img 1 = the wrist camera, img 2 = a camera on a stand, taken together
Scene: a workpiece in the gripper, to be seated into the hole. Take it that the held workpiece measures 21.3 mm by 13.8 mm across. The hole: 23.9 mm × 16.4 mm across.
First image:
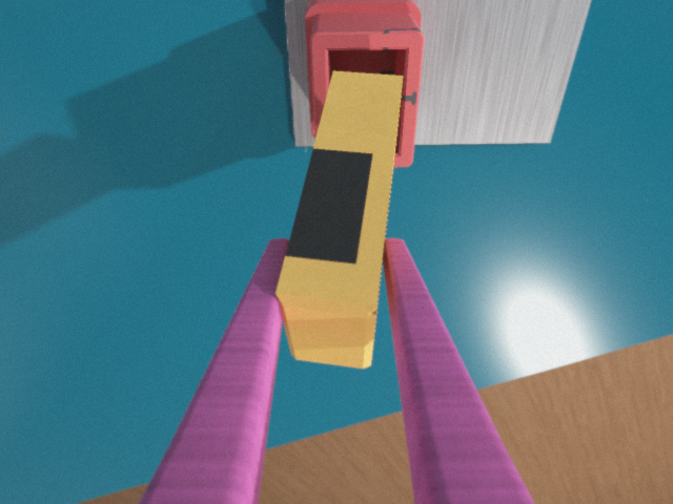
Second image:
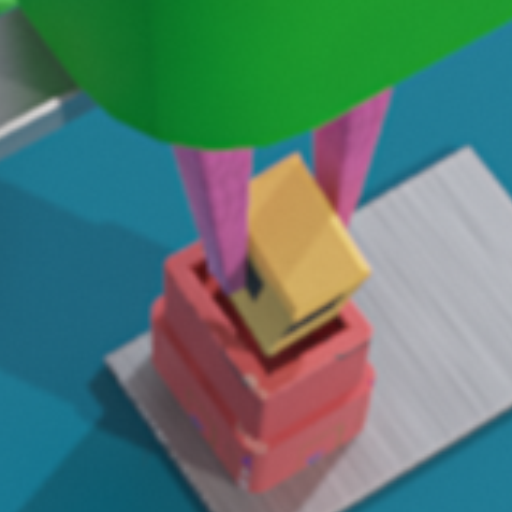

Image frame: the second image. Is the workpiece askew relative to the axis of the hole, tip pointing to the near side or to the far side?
Far side
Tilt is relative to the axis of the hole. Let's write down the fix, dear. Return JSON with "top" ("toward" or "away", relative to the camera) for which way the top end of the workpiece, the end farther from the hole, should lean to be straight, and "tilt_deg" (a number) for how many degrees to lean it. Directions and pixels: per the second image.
{"top": "away", "tilt_deg": 18.6}
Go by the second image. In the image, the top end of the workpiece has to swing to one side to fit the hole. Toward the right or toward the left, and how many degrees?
Toward the left, 3.6°
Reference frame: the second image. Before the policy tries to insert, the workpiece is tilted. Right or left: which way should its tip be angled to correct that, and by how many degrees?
Right, 3.6 degrees
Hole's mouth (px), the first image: x=365, y=106
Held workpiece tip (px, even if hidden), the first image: x=366, y=113
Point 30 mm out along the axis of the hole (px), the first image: x=374, y=170
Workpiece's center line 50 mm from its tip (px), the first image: x=330, y=320
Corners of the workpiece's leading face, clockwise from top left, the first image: x=340, y=73, x=396, y=77, x=390, y=148, x=341, y=144
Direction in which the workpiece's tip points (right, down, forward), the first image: [0.15, -0.81, 0.57]
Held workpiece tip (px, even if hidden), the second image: x=268, y=282
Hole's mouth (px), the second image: x=268, y=297
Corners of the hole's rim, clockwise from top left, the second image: x=189, y=267, x=269, y=222, x=347, y=326, x=267, y=374
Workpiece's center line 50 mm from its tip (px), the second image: x=294, y=239
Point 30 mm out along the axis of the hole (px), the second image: x=277, y=215
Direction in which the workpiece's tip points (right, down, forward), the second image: [-0.04, 0.11, 0.99]
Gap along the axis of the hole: 5.2 mm
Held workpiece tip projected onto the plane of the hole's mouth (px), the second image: x=267, y=295
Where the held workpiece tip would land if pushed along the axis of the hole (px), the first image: x=365, y=104
